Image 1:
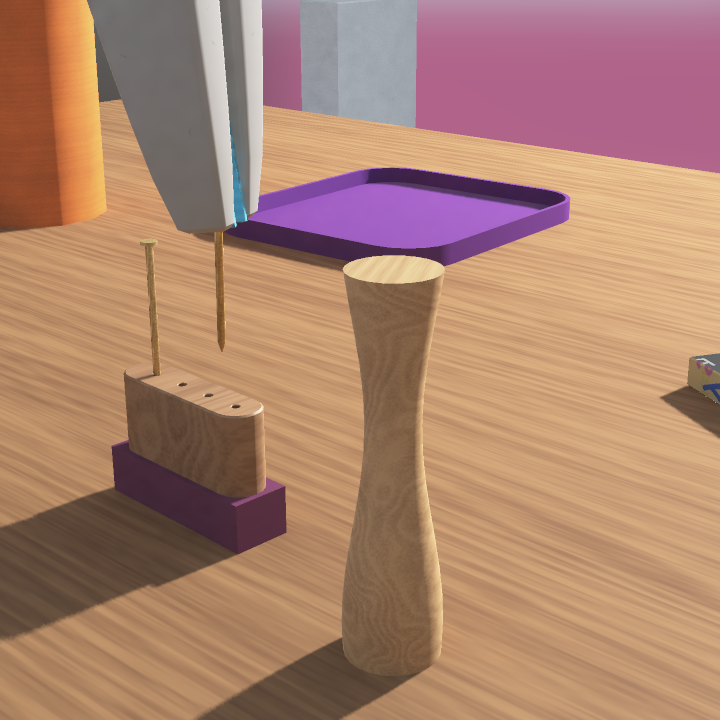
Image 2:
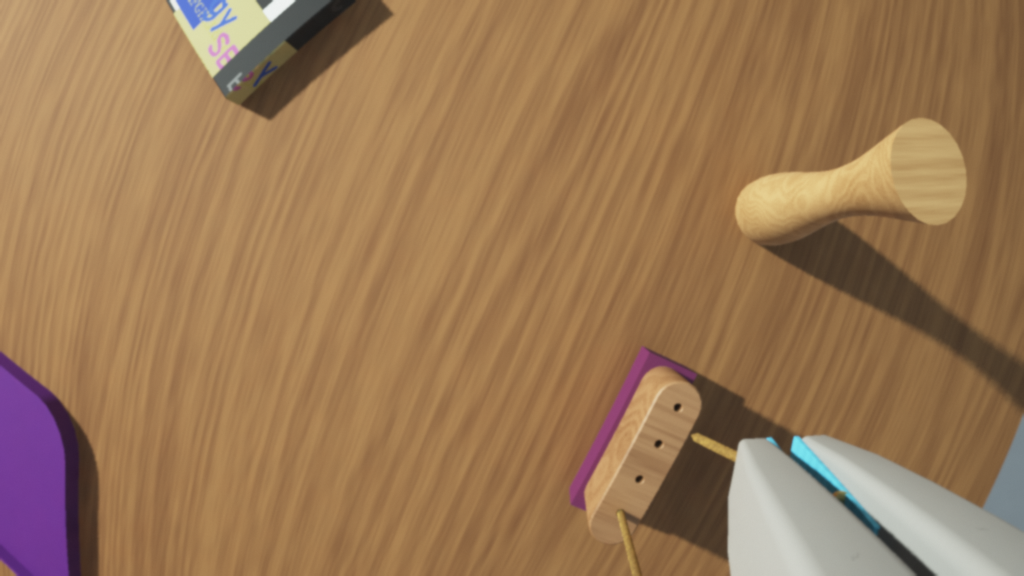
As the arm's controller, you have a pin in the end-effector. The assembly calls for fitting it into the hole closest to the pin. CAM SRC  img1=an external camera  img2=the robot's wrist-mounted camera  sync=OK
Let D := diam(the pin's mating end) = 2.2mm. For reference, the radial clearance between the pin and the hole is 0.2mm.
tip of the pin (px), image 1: [222, 351]
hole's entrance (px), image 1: [235, 406]
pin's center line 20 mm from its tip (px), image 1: [220, 287]
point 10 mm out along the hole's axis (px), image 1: [234, 372]
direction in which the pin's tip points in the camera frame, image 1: [-0.03, 0.86, 0.51]
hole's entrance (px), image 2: [678, 407]
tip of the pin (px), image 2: [691, 435]
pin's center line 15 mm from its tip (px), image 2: [716, 447]
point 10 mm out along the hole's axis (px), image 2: [686, 417]
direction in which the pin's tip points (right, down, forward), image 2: [-0.09, 0.06, 0.99]
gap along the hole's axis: 15.8 mm
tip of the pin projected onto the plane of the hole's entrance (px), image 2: [678, 418]
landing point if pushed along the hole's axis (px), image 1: [224, 405]
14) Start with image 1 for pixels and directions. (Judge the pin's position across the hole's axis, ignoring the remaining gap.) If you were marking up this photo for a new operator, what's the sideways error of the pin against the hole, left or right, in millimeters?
Left, 3.1 mm
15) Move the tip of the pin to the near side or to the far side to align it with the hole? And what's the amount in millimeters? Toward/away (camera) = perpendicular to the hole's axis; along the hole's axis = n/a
1.3 mm to the near side
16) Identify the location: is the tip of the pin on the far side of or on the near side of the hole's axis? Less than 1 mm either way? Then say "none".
far side
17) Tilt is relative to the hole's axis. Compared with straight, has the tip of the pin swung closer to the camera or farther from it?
farther
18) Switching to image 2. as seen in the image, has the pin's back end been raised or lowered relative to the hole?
it's been raised.
